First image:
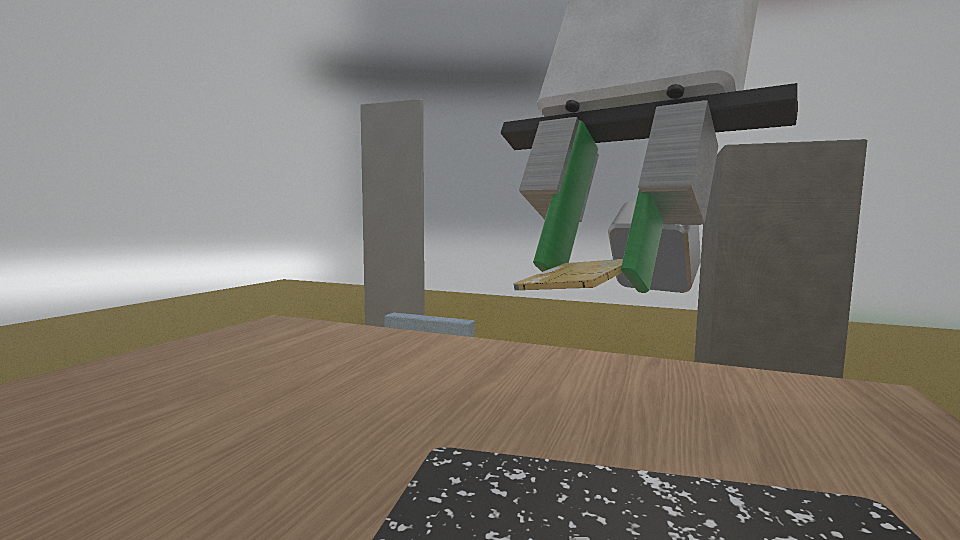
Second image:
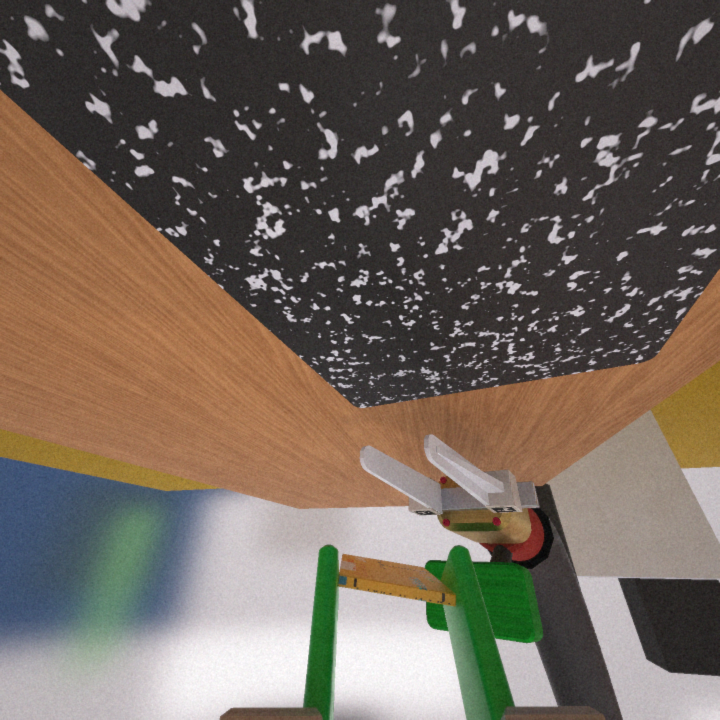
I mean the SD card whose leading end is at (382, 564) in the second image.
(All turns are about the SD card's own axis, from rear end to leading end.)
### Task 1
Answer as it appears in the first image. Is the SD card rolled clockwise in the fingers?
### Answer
no
